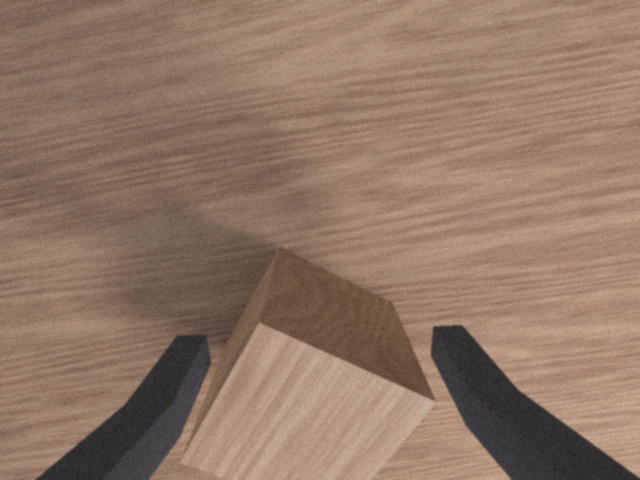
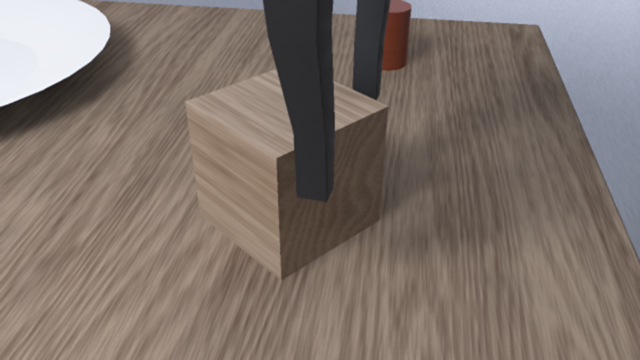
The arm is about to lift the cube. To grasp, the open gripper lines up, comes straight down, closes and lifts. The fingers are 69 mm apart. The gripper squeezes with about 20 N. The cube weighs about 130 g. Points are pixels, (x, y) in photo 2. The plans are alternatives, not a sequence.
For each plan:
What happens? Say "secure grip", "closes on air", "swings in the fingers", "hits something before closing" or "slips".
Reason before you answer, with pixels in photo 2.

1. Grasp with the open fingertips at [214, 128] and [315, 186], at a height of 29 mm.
Way in: a finger hits the cube at [305, 127].
Answer: hits something before closing

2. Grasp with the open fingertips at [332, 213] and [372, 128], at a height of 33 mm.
Way in: clear.
The fingers overlap it by 26 mm from their tips.
They meet a corner or a slope.
That's too steep for friction to hold.
Answer: slips

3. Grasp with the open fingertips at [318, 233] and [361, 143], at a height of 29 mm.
Way in: clear.
The fingers overlap it by 30 mm from their tips.
They meet a corner or a slope.
That's too steep for friction to hold.
Answer: slips
